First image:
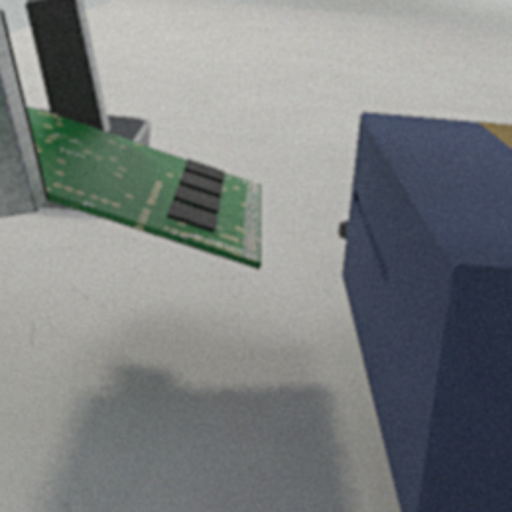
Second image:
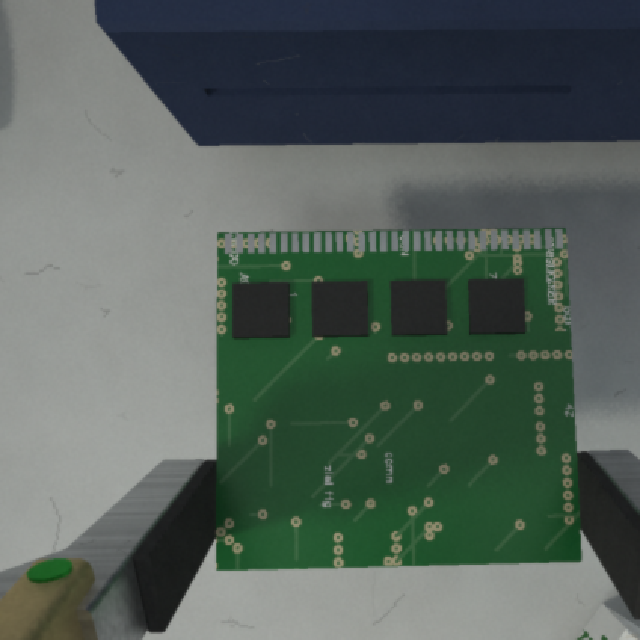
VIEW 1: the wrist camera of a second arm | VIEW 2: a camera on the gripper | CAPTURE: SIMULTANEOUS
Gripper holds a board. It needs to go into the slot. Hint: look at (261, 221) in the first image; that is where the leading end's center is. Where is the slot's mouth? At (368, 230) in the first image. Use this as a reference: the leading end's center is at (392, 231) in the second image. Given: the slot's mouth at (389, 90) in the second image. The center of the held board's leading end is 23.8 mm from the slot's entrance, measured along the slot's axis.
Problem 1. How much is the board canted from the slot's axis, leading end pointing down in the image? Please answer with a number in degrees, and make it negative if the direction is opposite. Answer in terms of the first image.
+14
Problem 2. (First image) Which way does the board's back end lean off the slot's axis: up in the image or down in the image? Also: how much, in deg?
up, 14°
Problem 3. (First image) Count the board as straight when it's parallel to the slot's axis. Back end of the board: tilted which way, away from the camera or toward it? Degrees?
Toward the camera, 4°
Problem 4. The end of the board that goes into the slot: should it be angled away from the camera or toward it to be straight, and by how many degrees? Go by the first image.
Toward the camera, 4°
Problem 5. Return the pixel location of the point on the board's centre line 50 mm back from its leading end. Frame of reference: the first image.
(41, 148)
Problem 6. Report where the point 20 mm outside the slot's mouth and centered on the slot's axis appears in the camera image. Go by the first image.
(278, 222)
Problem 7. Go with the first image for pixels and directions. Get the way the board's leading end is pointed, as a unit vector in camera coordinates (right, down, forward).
[0.94, 0.31, 0.10]
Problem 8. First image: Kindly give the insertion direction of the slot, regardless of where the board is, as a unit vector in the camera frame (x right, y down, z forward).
[1.00, 0.08, 0.04]
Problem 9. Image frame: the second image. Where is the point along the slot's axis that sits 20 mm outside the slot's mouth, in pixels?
(392, 210)
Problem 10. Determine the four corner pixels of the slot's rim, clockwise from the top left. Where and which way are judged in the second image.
(203, 88), (573, 84), (569, 92), (208, 96)
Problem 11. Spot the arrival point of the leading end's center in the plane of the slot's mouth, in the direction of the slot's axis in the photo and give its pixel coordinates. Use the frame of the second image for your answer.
(389, 90)
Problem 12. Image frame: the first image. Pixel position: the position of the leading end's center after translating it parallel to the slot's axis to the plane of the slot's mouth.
(368, 230)
